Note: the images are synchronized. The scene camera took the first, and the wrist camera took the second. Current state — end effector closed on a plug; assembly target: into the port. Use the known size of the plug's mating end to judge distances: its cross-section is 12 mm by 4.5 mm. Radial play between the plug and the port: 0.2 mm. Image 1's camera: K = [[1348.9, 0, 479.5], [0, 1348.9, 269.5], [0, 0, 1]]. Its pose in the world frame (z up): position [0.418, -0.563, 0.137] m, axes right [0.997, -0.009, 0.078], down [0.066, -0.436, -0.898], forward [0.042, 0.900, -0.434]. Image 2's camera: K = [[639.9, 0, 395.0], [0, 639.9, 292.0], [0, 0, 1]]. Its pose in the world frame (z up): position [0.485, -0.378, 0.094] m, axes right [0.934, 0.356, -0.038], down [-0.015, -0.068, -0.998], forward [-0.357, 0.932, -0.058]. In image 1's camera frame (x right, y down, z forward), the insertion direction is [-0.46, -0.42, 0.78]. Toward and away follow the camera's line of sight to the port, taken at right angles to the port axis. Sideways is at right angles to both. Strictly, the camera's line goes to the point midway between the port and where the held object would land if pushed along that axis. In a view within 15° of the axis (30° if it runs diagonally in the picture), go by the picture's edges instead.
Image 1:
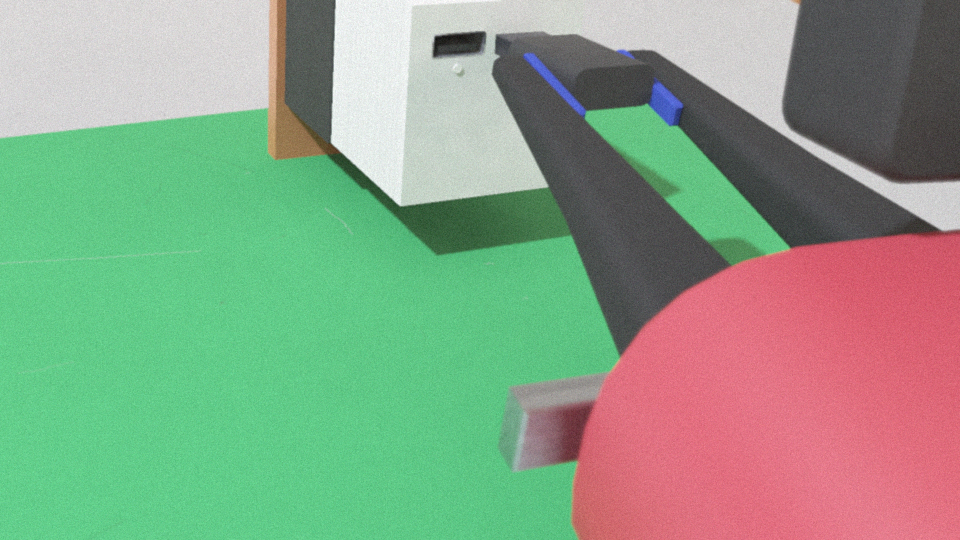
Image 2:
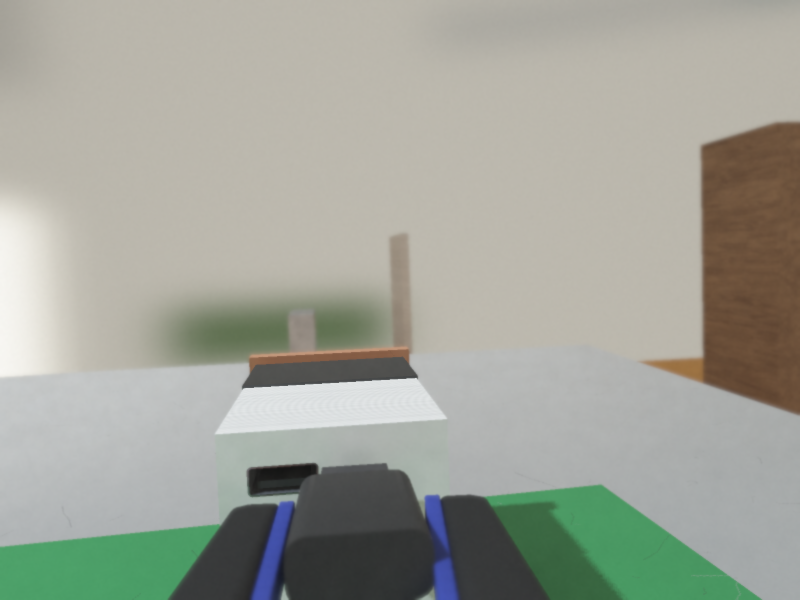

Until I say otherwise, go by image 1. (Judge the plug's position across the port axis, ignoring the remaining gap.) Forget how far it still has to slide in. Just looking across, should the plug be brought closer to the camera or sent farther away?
closer

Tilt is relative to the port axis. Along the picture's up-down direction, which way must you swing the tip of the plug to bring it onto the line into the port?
Upward

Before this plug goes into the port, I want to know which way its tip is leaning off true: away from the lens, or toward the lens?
Away from the lens

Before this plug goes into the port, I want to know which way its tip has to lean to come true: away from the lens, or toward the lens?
Toward the lens

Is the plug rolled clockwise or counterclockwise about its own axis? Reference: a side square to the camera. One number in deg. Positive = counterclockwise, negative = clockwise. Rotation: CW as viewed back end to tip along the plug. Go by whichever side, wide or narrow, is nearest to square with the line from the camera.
25

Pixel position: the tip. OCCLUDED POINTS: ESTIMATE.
(518, 42)

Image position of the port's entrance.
(459, 44)

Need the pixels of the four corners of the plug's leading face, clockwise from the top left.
(495, 33), (543, 30), (541, 50), (493, 54)

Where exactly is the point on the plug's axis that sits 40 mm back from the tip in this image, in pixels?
(614, 87)

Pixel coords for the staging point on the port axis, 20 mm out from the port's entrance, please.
(502, 72)

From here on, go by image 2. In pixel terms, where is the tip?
(354, 477)

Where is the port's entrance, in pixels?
(283, 479)

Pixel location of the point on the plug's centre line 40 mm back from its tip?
(360, 567)

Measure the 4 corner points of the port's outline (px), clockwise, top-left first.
(248, 469), (316, 464), (317, 490), (249, 495)

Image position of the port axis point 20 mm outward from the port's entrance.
(274, 524)

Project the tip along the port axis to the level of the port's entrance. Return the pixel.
(354, 471)

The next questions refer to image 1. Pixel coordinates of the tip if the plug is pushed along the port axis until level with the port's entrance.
(512, 38)
